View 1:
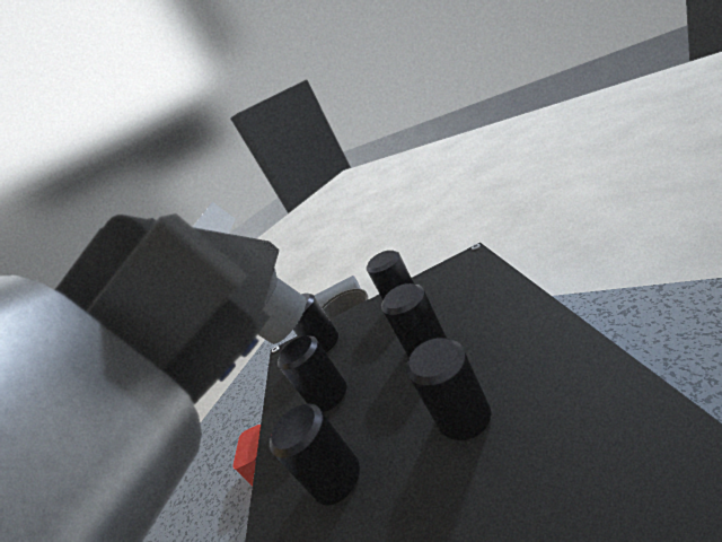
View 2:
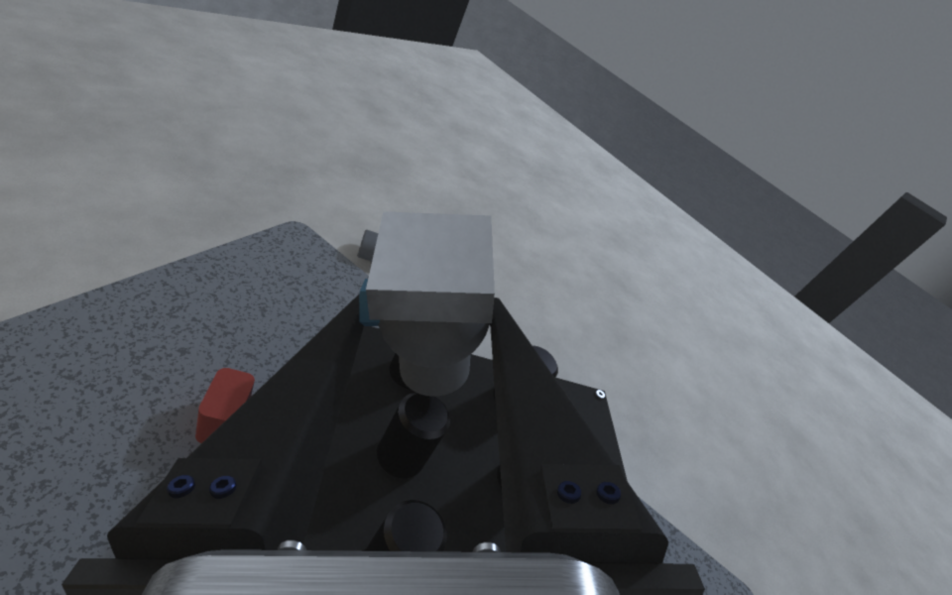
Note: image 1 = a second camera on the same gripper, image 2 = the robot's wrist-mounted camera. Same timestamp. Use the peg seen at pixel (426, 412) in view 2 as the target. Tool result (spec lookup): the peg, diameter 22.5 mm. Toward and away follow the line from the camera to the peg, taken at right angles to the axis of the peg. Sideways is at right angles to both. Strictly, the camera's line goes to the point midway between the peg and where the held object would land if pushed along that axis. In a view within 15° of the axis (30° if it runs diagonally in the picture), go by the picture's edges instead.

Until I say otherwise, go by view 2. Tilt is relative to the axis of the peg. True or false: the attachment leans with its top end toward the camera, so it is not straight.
True

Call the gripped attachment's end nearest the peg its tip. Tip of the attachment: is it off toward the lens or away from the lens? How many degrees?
Away from the lens, 9°

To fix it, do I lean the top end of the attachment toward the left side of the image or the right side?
Right side

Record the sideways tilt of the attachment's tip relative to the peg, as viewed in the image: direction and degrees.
Right, 18°

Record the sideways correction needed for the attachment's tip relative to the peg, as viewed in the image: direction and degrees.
Left, 18°

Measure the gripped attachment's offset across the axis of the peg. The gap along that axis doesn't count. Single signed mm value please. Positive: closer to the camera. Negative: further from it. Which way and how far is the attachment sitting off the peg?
-16.2
